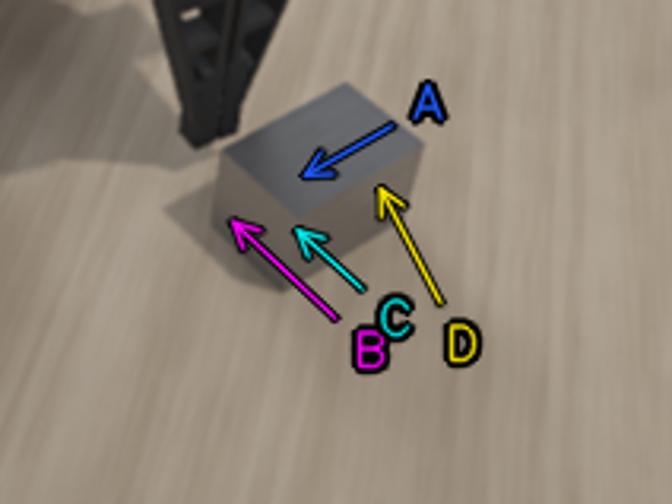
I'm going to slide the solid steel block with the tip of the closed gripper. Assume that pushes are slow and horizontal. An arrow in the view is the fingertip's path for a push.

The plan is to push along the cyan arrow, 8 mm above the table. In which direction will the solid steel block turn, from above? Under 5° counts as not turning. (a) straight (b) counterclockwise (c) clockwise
c
